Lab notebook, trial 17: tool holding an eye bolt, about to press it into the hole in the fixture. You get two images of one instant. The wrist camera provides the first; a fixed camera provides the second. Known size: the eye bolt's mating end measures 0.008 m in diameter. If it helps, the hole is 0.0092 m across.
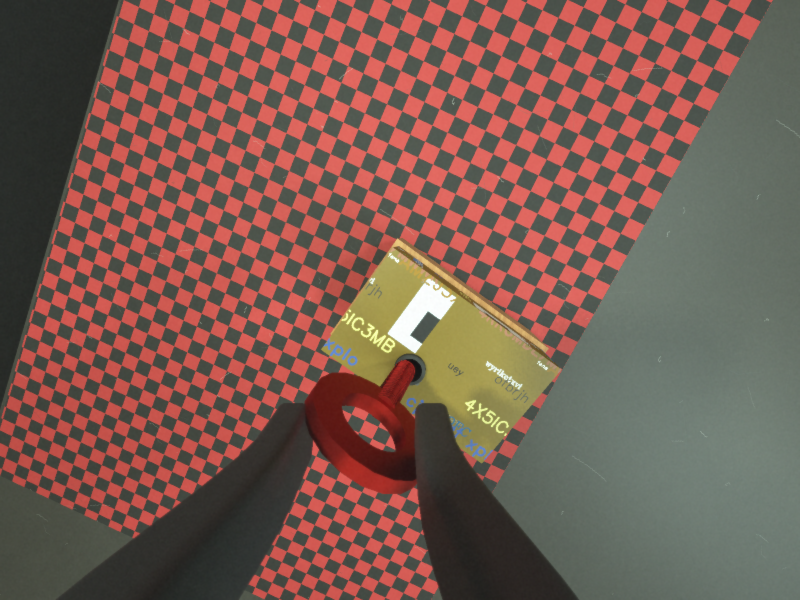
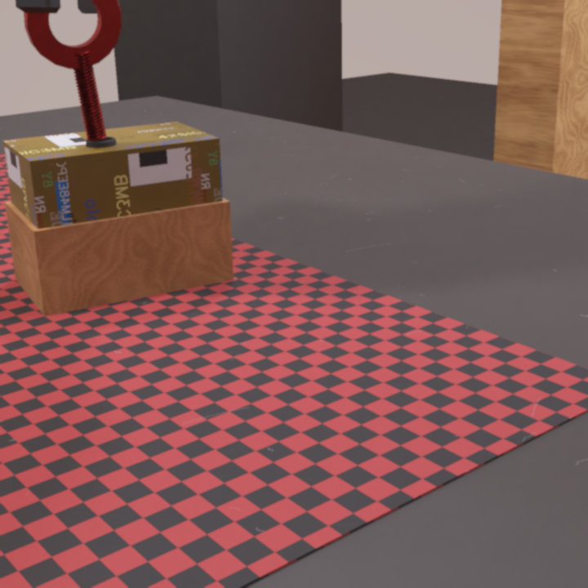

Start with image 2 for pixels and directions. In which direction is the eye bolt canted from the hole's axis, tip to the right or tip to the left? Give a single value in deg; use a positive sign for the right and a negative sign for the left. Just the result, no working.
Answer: 5
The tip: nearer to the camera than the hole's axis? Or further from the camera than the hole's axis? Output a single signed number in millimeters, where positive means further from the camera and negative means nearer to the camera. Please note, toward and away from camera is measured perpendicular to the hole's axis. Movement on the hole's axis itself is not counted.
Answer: -1.1
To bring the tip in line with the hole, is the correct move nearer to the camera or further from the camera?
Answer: Further
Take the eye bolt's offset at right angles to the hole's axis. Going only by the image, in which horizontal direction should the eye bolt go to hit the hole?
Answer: Rightward
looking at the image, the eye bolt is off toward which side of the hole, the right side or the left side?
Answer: the left side
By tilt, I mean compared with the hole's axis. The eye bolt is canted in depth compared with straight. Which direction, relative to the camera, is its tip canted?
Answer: Away from the camera
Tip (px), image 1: [404, 370]
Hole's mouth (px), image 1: [409, 370]
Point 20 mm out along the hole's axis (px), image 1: [406, 391]
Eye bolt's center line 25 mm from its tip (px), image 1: [388, 396]
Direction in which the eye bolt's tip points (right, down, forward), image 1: [0.21, -0.15, 0.97]
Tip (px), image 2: [96, 137]
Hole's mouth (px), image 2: [100, 139]
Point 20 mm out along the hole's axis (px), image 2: [95, 87]
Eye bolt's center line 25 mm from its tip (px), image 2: [84, 74]
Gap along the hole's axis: 0.8 mm
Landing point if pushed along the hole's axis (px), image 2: [97, 139]
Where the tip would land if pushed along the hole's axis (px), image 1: [405, 369]
